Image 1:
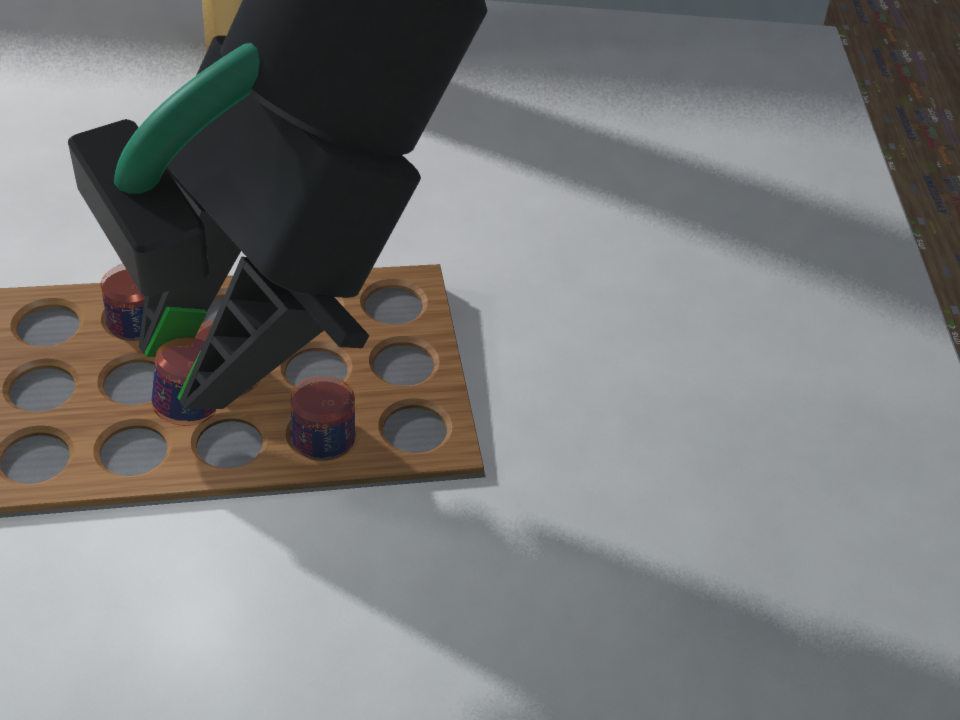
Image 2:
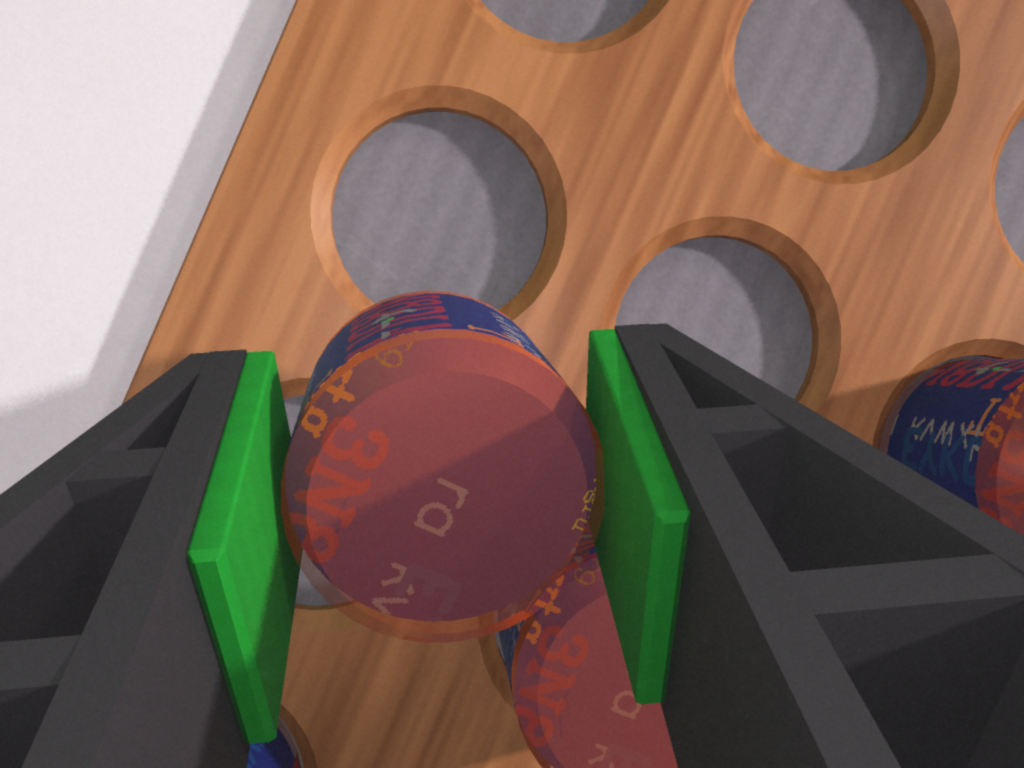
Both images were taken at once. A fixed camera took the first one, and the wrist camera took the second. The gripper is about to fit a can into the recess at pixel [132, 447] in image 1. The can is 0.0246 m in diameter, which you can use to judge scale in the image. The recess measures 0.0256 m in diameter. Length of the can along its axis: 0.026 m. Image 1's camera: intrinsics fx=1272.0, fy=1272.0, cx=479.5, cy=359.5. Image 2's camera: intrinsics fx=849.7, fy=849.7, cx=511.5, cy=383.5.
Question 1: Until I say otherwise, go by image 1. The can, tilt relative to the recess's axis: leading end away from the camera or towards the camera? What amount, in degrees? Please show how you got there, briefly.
If it were straight, the can would be seen about 43° from end-on
It's seen about 51° from end-on
Its back end leans 51 - 43 = 8° away from the camera, so its leading end points towards the camera
=> 8 degrees towards

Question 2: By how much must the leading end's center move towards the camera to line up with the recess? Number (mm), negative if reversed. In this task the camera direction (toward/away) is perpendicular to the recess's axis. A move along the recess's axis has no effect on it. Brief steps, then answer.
Leading end at [183, 408], recess at [132, 447]
Gap along the axis ≈ 11.6 mm
Pushed straight in, it lands at [186, 428]
Its miss has a component of 9.4 px away from the camera
Scale that way ≈ 1.92 px/mm
Offset = 9.4 / 1.92 = 4.9 mm
=> 4.9

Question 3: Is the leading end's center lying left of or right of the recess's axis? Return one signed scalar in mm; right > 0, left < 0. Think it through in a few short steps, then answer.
Leading end at [183, 408], recess at [132, 447]
Gap along the axis ≈ 11.6 mm
Pushed straight in, it lands at [186, 428]
Its miss has a component of 55.7 px right
Scale that way ≈ 2.66 px/mm
Offset = 55.7 / 2.66 = 20.9 mm
=> 20.9
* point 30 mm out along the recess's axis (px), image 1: [123, 394]
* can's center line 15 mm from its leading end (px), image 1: [187, 378]
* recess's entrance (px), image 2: [440, 214]
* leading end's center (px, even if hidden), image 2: [430, 406]
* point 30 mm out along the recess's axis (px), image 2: [441, 153]
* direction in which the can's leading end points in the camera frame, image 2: [-0.15, -0.25, 0.96]
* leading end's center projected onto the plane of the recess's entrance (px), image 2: [431, 400]

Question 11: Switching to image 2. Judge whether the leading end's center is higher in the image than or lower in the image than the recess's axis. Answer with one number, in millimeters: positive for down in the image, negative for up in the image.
21.5
